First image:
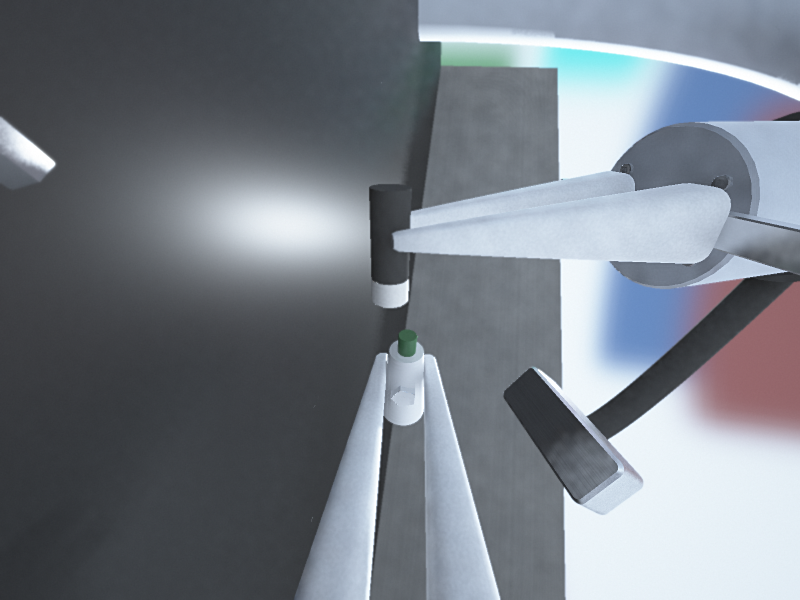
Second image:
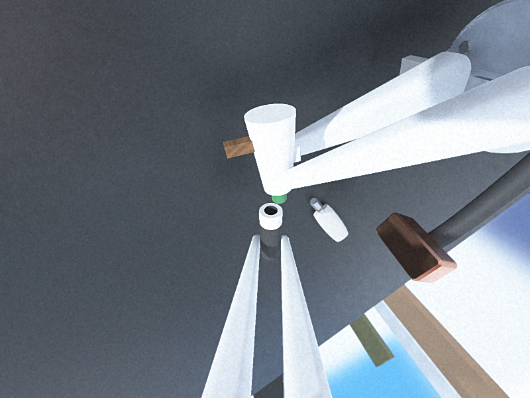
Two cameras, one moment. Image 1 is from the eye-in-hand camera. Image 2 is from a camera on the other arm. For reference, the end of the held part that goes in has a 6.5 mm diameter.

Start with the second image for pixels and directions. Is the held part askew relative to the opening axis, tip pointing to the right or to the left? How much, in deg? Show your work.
Tip at [279, 198]
30 mm back along its center line: [272, 135]
If it were straight, that would be at [282, 135]
The difference has a component of 10.0 px to the left
At about 2.81 px/mm, that's 10.0 / 2.81 = 3.6 mm
Its back end leans asin(3.6 / 30) = 7° that way, so its tip points to the right
So: right, 7 degrees
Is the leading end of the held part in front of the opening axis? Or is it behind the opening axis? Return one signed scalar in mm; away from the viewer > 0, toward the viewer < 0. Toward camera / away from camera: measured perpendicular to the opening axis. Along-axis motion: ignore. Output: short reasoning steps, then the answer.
The second image: tip at [279, 198], opening at [270, 210]
The first image: tip at [407, 335], opening at [389, 299]
Let g be the gap along the axis, d the offset away from the second image's camera, and s the offset to the right in the second image
s ≈ 3.9 mm
In the second image it looks 5.1 mm out along the axis: 0.72 g + 0.69 d - 0.02 s = 5.1
In the first image it looks 6.1 mm across the axis (right is positive): -0.97 d + 0.24 s = 6.1
Solving: g = 12.3 mm, d = -5.3 mm
So: -5.3
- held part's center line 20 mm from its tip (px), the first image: [404, 375]
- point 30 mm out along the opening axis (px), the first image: [389, 370]
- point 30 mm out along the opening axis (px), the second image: [271, 157]
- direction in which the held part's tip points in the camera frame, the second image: [0.13, 0.75, 0.65]
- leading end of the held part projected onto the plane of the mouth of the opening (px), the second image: [278, 218]
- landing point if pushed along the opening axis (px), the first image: [408, 303]
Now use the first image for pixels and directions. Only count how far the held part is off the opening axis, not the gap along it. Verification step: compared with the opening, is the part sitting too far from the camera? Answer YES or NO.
NO
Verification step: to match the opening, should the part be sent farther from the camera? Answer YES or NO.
YES
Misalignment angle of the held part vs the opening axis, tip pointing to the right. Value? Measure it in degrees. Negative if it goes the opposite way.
2
